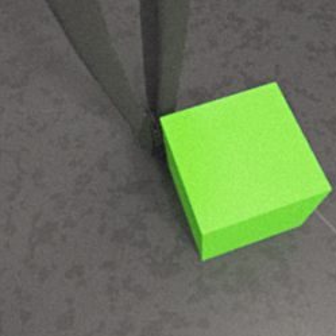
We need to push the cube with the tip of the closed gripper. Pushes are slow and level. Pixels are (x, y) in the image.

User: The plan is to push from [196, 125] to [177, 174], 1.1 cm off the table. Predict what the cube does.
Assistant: It slides, and turns counterclockwise by about 30° (seen from above).
